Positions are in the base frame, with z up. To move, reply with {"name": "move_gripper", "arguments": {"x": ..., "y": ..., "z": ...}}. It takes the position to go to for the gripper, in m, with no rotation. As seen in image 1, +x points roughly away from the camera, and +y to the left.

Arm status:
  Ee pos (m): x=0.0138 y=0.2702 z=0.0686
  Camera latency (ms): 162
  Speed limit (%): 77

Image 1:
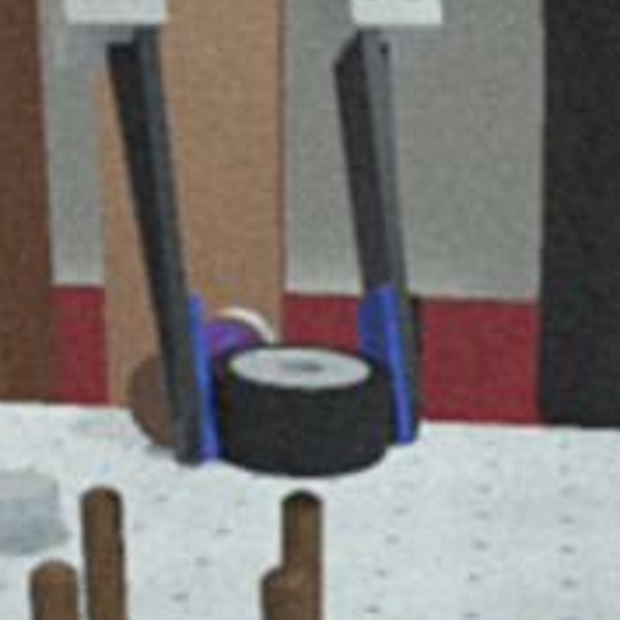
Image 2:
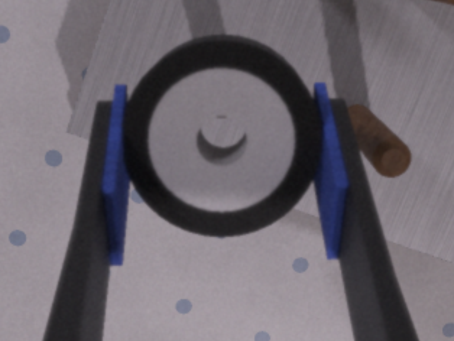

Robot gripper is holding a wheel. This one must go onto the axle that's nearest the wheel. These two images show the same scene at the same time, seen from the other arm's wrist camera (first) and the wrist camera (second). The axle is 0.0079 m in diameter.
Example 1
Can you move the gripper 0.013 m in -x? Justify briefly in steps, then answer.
Now at x=0.0138 y=0.2702 z=0.0686
Move by x=-0.0130 y=0.0000 z=0.0000
x: 0.0138 - 0.0130 = 0.0008
y: 0.2702 + 0.0000 = 0.2702
z: 0.0686 + 0.0000 = 0.0686
So: {"name": "move_gripper", "arguments": {"x": 0.0008, "y": 0.2702, "z": 0.0686}}
